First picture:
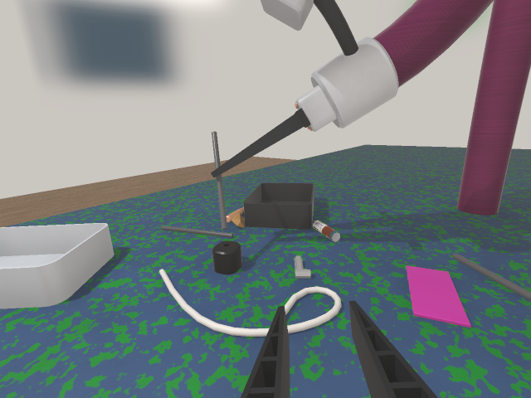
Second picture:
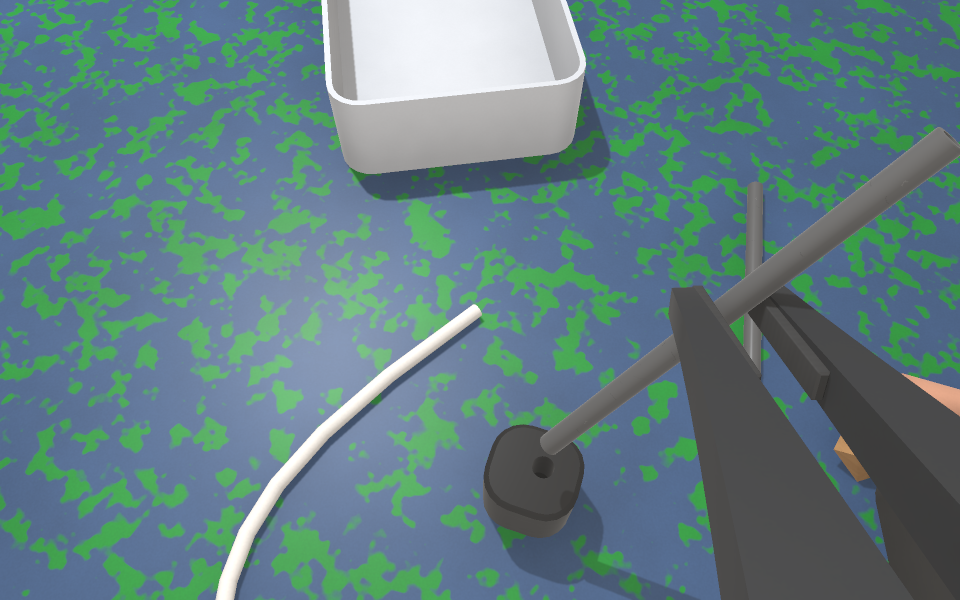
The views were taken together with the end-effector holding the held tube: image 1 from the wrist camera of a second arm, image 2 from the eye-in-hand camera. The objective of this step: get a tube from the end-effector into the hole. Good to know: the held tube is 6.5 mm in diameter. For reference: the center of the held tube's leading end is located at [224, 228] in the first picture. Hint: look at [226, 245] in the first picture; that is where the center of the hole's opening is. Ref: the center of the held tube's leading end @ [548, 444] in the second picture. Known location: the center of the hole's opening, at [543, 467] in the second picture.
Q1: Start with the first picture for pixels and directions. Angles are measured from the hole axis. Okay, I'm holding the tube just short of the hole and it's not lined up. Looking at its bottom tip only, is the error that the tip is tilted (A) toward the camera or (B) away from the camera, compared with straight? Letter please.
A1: A
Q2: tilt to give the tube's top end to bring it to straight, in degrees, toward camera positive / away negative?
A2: +34.1°
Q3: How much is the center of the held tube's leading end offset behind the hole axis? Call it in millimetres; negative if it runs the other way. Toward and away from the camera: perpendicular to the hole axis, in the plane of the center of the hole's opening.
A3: 0.3
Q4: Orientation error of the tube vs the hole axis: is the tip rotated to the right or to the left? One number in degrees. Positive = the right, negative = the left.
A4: 1.3
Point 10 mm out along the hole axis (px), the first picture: [225, 237]
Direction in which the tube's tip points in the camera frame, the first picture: [0.15, 0.94, -0.30]
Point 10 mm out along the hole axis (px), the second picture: [545, 457]
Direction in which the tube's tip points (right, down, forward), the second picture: [-0.53, 0.58, 0.62]
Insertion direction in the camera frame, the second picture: [0.00, 0.51, 0.86]
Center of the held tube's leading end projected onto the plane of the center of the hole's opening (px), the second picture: [543, 465]
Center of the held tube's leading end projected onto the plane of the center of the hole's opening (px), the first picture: [226, 245]
